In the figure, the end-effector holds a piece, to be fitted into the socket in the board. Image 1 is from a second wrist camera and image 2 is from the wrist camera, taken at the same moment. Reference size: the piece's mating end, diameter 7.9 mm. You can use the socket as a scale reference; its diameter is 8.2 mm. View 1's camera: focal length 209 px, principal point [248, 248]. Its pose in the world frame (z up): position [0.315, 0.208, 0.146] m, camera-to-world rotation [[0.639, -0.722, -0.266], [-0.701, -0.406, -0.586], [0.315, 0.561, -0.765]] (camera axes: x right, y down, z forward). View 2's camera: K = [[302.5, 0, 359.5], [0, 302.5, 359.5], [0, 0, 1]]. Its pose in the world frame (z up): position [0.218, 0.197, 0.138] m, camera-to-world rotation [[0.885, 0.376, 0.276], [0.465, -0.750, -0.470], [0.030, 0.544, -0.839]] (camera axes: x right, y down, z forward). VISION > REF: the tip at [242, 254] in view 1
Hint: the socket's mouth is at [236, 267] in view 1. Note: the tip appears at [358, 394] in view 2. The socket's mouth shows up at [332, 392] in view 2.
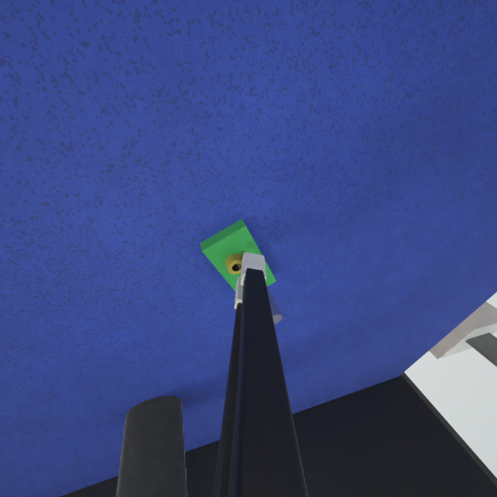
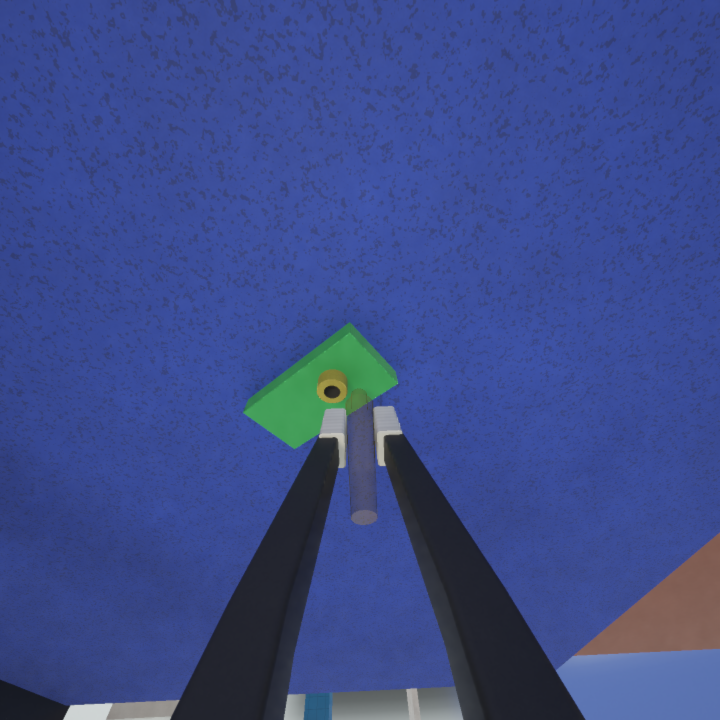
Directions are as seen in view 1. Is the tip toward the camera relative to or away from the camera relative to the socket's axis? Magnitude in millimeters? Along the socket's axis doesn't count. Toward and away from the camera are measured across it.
toward, 10 mm
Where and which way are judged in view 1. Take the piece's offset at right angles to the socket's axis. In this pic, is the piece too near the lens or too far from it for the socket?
Too near
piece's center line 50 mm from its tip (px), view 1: [266, 302]
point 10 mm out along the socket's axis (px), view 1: [240, 275]
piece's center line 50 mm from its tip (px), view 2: [362, 483]
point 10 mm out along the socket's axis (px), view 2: [331, 405]
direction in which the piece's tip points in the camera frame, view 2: [-0.03, -0.54, 0.84]
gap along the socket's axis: 0 mm
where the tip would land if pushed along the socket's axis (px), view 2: [358, 394]
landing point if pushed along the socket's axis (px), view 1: [242, 254]
